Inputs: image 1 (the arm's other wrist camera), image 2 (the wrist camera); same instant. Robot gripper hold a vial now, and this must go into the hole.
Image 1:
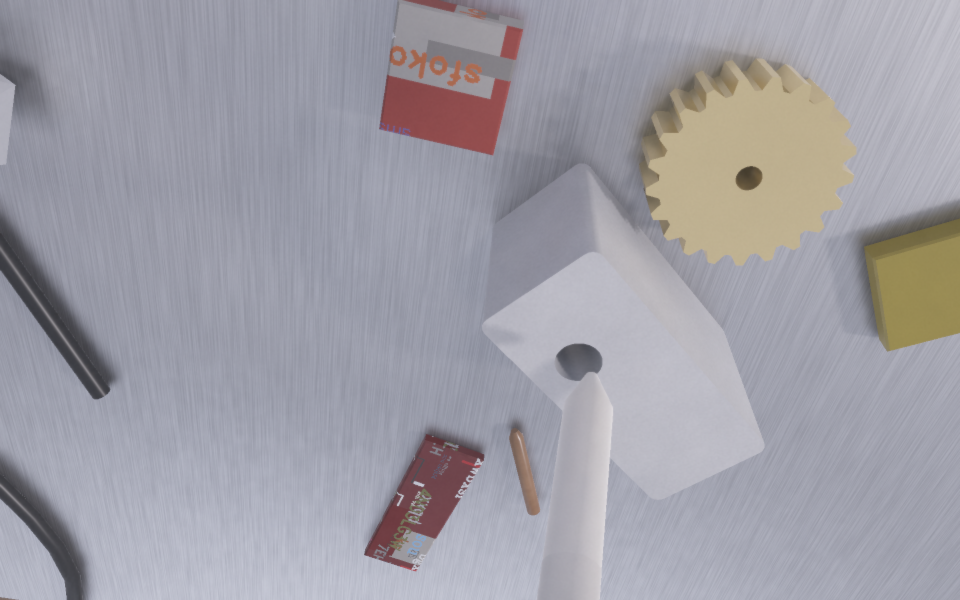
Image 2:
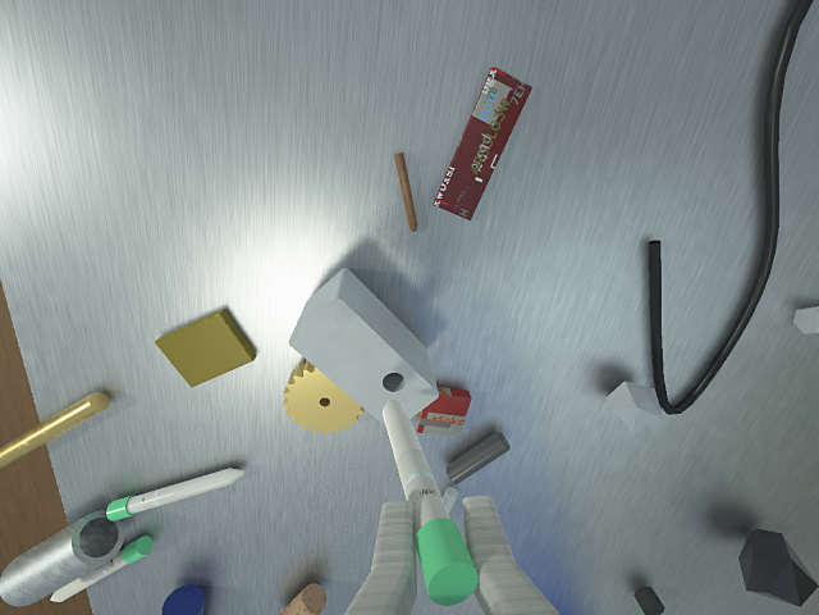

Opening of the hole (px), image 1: (578, 362)
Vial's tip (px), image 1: (591, 375)
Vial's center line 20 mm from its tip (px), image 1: (583, 452)
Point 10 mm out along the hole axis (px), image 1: (580, 391)
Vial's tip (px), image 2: (390, 401)
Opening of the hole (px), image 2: (393, 382)
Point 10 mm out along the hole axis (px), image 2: (395, 394)
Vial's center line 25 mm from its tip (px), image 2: (400, 431)
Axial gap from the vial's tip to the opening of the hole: 9.4 mm
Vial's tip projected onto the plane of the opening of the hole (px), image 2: (389, 389)
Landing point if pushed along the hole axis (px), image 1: (589, 349)
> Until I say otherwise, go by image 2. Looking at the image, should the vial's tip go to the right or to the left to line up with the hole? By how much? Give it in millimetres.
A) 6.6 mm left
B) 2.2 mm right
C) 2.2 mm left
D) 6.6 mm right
B
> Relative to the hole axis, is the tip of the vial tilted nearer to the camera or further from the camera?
Further
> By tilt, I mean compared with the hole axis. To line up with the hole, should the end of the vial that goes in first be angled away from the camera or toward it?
toward
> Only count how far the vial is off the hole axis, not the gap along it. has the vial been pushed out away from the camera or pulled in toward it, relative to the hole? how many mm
pushed out away from the camera, 3.8 mm
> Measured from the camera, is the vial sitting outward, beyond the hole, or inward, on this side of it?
Outward
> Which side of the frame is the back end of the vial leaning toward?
Right
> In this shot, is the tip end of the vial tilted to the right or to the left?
It's tilted to the left.
